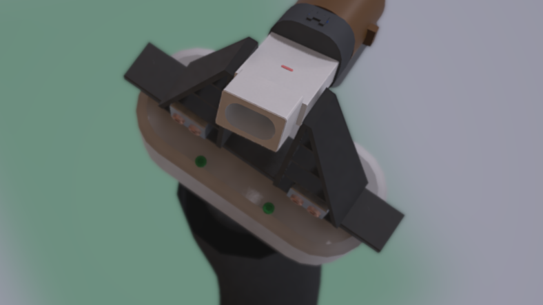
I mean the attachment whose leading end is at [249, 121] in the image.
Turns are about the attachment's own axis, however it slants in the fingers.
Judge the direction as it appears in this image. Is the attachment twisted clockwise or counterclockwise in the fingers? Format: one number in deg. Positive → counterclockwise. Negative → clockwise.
10

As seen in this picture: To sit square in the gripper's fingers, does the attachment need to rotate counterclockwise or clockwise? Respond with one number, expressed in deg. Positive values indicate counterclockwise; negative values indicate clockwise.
-10
